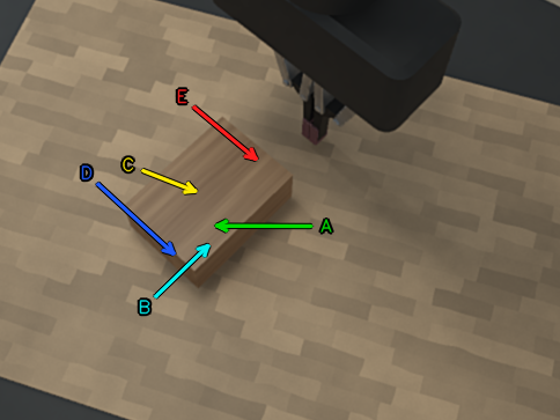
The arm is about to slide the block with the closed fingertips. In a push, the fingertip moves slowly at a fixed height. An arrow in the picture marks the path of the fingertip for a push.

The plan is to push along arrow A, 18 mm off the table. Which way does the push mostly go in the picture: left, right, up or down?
left

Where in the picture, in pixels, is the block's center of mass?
[210, 200]

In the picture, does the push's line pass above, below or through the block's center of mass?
Below it

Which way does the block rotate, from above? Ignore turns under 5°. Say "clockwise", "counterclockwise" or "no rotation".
clockwise
